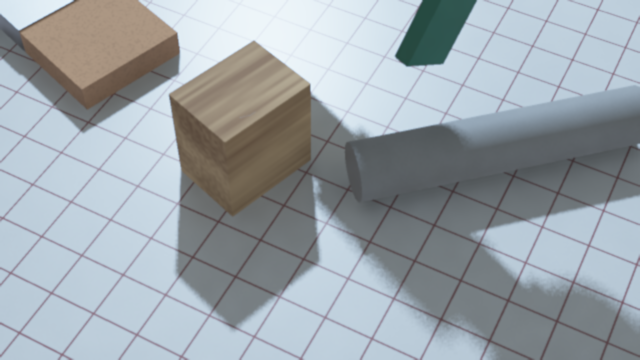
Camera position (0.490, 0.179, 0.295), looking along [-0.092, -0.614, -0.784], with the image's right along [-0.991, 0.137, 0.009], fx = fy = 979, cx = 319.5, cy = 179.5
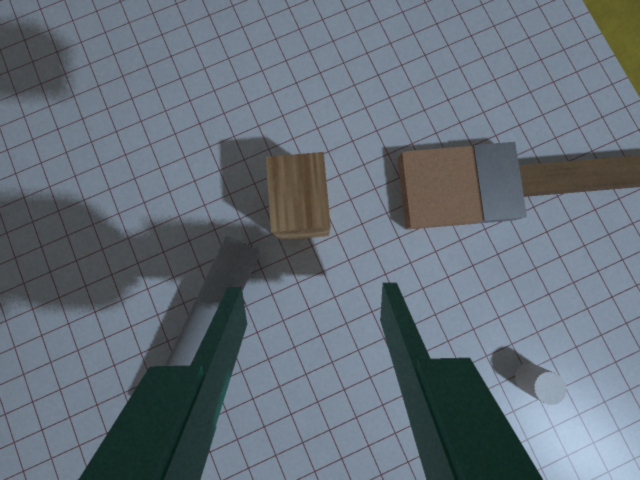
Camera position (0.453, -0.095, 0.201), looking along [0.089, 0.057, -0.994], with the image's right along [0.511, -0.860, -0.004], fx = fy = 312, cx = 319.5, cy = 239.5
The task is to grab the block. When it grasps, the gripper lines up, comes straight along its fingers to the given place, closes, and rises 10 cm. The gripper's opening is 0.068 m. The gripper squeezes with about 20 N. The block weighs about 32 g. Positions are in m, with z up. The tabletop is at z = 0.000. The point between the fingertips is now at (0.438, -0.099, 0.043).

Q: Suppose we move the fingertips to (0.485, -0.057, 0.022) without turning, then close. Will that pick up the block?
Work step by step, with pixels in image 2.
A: Open fingertips: (236, 195) and (352, 192)
Their height above the table: 0.022 m
Way in: clear.
The fingers overlap it by 0.030 m from their tips.
Width at the pads: 0.030 m
Once gripped, the pads press on it head-on.
Weight: about 32 g
Center of mass: (300, 200)
The pads can hold that.
Answer: Yes.
